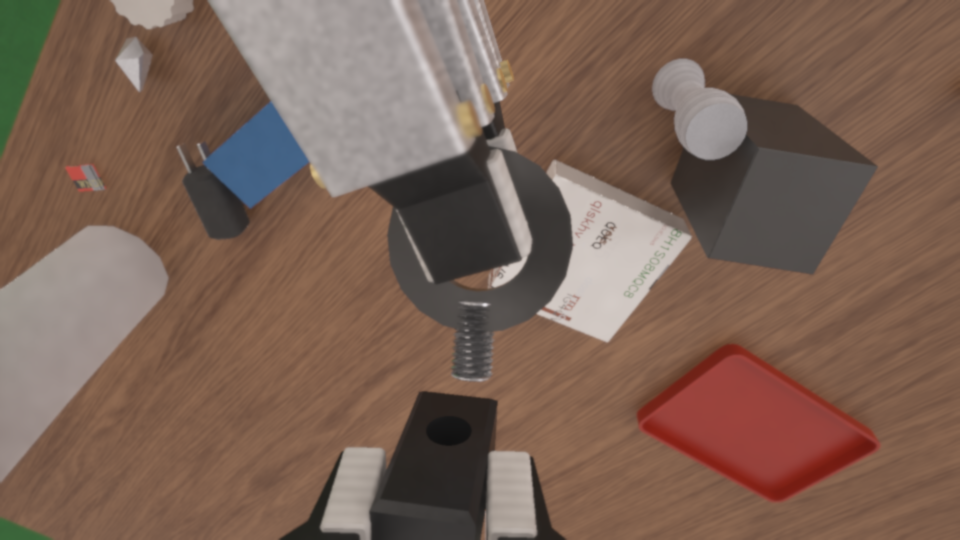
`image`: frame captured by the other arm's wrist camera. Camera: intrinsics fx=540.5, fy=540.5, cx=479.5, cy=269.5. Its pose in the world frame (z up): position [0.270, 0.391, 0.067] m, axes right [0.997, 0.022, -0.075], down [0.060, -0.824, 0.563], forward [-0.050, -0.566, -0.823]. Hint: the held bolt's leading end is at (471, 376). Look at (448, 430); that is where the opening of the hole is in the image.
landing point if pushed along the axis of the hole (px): (469, 431)

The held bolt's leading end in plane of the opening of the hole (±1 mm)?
no

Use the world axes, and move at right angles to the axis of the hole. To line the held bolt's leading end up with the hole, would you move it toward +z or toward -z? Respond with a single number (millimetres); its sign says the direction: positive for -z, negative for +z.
0

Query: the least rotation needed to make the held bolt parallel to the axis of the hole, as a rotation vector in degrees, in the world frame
[18, 0, 0]

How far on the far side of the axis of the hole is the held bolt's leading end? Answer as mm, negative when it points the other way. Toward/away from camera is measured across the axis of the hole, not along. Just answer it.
0
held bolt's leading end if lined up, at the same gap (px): (449, 374)

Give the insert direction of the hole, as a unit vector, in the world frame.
[0.00, -0.98, 0.21]

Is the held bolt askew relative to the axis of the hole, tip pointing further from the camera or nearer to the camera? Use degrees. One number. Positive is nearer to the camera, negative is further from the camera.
18

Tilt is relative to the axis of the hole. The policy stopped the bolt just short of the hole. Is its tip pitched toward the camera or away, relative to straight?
Its tip is pitched toward the camera.
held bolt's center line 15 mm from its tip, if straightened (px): (473, 304)

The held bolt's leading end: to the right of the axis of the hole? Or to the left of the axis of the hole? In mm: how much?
right, 4 mm

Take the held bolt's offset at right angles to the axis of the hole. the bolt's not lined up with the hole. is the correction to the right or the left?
to the left
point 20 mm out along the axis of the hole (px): (450, 341)
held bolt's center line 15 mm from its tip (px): (476, 297)

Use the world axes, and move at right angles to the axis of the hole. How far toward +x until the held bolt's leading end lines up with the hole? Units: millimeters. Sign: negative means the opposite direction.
-4

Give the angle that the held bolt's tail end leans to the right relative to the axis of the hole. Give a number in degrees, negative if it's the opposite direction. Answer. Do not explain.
2

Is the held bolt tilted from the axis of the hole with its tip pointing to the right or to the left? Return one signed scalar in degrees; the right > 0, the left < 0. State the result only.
-2

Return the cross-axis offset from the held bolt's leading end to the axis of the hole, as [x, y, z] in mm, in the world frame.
[-4.0, 0.0, 0.1]
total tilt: 18 deg
